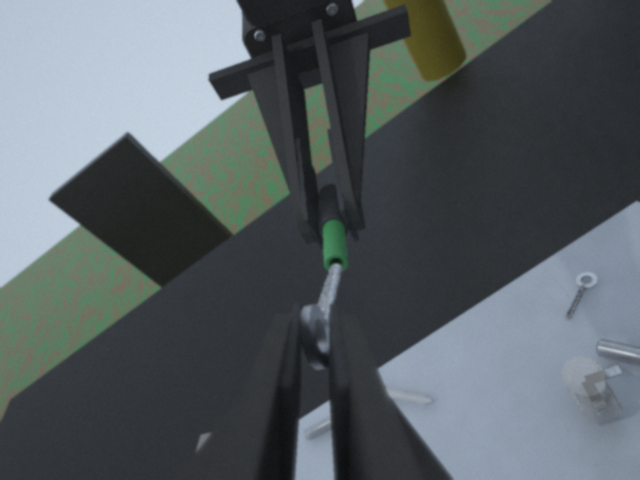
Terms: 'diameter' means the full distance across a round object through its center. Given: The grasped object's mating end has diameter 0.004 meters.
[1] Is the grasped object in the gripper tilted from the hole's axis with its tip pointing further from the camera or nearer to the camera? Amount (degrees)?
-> Further, 8 deg
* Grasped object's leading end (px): (336, 269)
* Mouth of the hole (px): (336, 263)
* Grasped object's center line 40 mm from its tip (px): (311, 351)
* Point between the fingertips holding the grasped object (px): (315, 346)
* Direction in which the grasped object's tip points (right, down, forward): [0.16, -0.36, 0.92]
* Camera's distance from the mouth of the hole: 13.3 cm
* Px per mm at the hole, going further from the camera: 2.9
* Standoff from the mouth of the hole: 3.3 mm
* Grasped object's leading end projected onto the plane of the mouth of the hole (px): (336, 263)
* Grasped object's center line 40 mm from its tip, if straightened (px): (343, 371)
